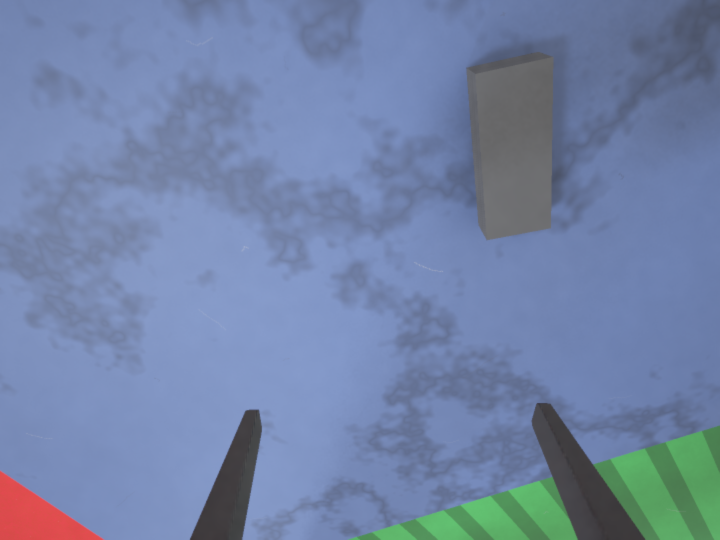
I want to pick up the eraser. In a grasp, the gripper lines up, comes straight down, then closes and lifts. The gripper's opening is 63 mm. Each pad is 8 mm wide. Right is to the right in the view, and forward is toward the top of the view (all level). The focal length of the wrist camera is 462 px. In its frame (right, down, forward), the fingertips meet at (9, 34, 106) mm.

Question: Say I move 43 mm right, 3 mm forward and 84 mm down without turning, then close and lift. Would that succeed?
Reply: No

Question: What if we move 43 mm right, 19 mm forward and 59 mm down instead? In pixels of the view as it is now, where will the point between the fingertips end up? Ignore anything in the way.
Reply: (518, 225)

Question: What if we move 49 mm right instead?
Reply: (607, 411)

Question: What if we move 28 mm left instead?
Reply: (277, 417)

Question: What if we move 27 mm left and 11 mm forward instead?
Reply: (275, 382)

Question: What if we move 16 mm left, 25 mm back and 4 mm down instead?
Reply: (333, 467)
